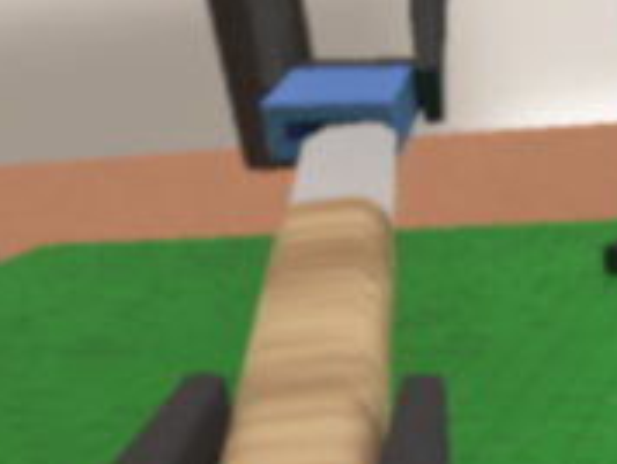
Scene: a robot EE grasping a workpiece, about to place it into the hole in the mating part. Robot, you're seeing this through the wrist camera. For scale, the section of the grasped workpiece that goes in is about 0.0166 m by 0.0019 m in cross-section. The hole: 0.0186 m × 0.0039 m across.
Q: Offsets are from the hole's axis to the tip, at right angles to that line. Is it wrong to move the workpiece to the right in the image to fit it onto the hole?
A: Yes
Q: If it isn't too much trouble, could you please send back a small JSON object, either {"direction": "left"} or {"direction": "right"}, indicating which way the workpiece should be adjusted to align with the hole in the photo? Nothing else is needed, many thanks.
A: {"direction": "left"}
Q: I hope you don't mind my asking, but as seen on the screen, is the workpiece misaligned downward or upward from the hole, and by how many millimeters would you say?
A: Upward, 3.3 mm
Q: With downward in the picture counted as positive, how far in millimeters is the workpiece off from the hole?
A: -3.3 mm
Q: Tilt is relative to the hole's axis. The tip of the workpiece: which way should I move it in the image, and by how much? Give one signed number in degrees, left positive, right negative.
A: -7°
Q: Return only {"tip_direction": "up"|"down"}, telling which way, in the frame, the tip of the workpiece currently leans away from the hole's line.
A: {"tip_direction": "up"}
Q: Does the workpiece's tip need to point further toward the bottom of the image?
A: Yes
